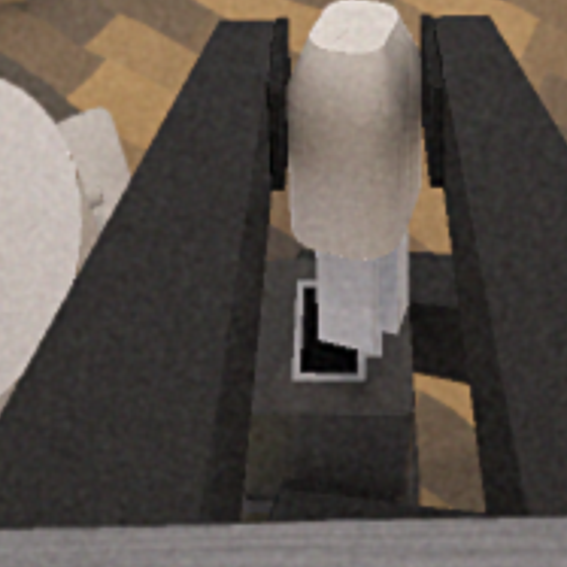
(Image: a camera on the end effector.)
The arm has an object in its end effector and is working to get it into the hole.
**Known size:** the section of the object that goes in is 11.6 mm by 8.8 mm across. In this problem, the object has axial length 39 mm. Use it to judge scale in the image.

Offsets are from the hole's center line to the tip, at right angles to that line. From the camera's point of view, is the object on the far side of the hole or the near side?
The near side

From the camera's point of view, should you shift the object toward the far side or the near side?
The far side

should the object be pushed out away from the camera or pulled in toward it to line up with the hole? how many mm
pushed out away from the camera, 5 mm

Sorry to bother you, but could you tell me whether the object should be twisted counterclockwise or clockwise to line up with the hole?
Counterclockwise

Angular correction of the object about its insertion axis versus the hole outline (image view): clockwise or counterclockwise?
counterclockwise

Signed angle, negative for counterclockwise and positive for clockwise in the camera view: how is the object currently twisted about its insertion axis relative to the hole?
18°

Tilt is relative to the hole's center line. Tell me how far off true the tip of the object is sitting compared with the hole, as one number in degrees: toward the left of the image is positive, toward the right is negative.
-3°

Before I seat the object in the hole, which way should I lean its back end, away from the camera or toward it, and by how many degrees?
Toward the camera, by 7 degrees.

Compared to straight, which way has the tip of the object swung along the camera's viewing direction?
Toward the camera

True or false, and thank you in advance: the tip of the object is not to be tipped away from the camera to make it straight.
False

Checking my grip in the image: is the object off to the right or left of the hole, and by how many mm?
Right, 4 mm

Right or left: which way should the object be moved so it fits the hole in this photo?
left

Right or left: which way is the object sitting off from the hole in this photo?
right
